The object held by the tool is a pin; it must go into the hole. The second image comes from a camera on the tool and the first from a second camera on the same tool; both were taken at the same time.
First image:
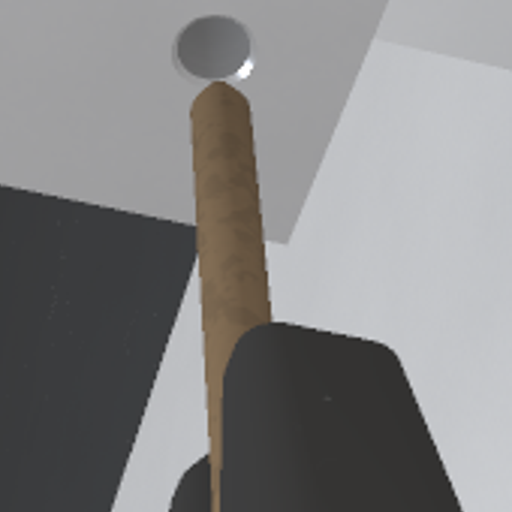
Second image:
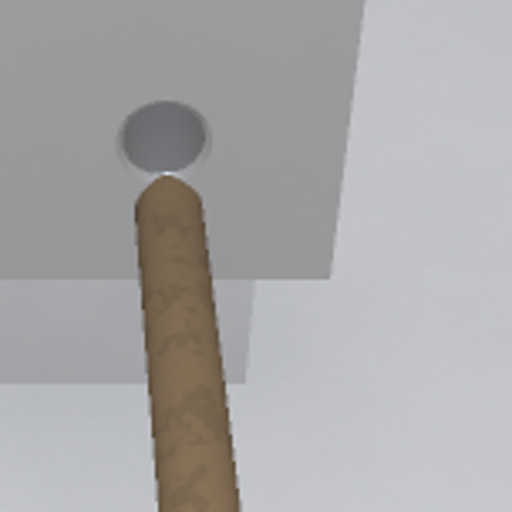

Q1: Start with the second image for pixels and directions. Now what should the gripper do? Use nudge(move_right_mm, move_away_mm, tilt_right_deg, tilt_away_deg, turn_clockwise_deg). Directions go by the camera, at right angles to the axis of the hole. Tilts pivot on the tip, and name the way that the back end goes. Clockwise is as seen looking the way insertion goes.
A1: nudge(0.2, -0.1, 0, 0, 0)

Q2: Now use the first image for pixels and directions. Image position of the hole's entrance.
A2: [214, 52]

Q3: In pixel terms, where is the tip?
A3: [218, 91]

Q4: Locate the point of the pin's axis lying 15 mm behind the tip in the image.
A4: [229, 223]

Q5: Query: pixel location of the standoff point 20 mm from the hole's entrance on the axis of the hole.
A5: [227, 222]

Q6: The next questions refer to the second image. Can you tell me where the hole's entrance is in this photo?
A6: [164, 143]

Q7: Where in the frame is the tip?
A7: [166, 187]

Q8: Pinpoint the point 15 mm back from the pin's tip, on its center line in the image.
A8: [181, 333]

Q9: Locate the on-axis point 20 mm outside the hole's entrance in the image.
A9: [184, 332]

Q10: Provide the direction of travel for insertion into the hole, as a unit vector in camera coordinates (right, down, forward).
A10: [0.02, -0.64, 0.77]

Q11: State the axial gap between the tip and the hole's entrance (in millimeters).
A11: 4.9

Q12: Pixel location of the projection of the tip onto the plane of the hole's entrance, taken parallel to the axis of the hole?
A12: [161, 145]

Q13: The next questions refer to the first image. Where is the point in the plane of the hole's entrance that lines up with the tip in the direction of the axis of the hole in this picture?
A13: [215, 54]
